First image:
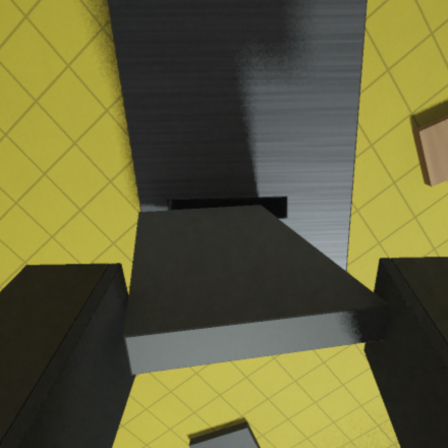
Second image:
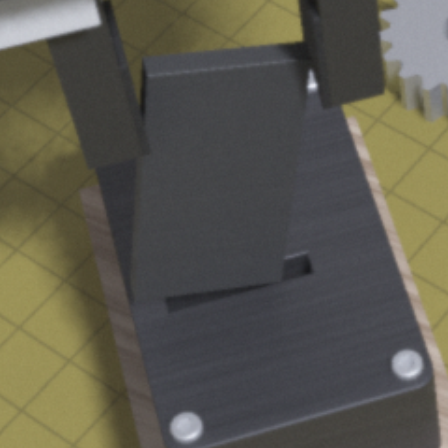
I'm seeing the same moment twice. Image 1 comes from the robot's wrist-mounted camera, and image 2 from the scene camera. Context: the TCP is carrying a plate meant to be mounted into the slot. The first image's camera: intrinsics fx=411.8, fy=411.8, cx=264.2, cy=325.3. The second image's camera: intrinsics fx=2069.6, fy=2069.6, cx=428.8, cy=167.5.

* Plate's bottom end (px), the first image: (202, 218)
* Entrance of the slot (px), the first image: (227, 209)
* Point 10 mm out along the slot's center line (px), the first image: (226, 217)
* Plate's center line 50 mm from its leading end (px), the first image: (235, 280)
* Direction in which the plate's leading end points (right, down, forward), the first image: [-0.24, -0.43, 0.87]
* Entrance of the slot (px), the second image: (238, 282)
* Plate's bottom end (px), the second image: (206, 282)
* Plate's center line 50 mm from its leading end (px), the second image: (220, 130)
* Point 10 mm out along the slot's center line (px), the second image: (232, 256)
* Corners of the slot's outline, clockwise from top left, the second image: (162, 291), (306, 252), (313, 272), (168, 312)
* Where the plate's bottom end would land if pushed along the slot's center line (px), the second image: (209, 294)
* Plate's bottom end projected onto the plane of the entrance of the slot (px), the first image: (203, 214)
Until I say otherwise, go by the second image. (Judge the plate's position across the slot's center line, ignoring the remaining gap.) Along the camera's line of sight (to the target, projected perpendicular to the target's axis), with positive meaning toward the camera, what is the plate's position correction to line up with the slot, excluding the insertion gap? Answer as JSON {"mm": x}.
{"mm": -1.5}
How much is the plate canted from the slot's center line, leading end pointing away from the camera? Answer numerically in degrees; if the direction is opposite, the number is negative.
-1
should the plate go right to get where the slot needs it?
yes
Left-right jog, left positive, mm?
-6.8 mm
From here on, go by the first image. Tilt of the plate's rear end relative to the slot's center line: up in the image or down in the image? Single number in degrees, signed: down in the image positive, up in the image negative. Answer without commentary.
-1
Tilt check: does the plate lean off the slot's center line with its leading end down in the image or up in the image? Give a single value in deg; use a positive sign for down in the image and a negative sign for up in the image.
1
